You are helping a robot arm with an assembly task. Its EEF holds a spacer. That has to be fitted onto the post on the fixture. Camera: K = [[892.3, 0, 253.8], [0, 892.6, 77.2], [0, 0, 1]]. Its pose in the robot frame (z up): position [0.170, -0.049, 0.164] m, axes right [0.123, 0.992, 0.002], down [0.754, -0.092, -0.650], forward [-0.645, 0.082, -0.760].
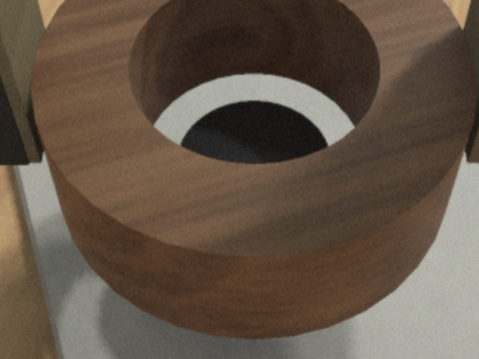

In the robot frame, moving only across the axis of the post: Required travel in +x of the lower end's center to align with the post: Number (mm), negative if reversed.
-1.3
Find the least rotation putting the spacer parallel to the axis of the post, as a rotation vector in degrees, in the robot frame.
[0, 0, 0]
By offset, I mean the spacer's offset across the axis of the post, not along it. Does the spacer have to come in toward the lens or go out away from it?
out
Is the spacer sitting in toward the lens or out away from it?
in
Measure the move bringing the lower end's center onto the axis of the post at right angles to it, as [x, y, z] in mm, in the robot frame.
[-1.3, 0.2, 0.0]
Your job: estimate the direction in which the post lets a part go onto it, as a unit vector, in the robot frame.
[0.00, 0.00, -1.00]
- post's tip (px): (254, 160)
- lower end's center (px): (253, 157)
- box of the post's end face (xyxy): [176, 100, 332, 228]
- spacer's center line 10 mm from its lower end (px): (254, 104)
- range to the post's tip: 11.1 cm
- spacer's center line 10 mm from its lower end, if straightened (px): (254, 105)
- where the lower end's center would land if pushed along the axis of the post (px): (253, 169)
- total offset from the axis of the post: 1.3 mm
